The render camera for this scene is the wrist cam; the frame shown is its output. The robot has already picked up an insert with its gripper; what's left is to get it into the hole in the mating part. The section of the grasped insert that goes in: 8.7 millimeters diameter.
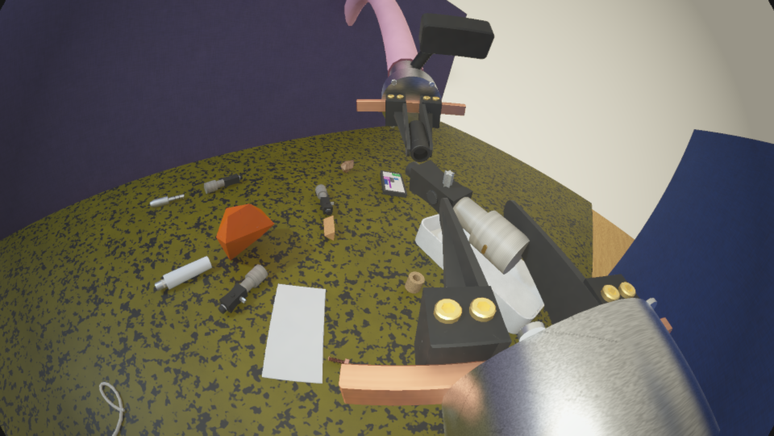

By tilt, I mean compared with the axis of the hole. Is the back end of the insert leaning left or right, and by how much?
Right, 34°
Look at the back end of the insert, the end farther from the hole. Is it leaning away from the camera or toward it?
Away
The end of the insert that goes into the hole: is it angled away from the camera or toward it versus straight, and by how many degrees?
Toward the camera, 8°
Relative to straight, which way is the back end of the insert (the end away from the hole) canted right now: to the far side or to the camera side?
Far side
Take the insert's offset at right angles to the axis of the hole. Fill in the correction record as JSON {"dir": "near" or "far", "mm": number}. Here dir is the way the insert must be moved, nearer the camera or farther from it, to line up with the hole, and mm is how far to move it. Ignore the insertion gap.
{"dir": "far", "mm": 12.0}
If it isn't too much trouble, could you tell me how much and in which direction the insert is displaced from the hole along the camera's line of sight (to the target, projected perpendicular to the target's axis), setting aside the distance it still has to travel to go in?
12.0 mm toward the camera
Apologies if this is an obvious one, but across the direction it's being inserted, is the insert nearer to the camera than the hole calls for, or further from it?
nearer
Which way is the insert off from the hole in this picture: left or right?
left
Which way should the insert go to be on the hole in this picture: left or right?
right
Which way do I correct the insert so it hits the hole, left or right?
right
